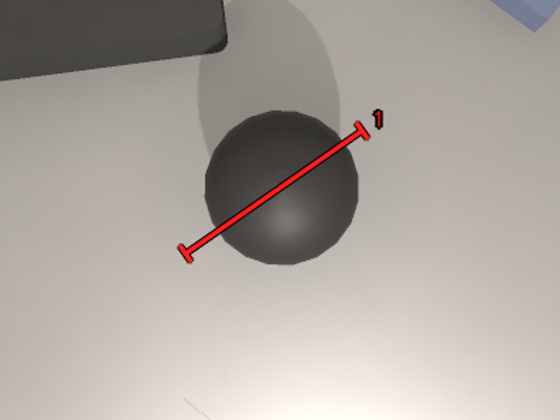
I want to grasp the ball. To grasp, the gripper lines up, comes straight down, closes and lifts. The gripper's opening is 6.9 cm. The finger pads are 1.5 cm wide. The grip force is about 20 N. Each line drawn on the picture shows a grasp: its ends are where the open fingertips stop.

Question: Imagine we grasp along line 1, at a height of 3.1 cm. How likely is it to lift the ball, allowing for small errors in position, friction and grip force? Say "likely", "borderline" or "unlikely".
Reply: likely
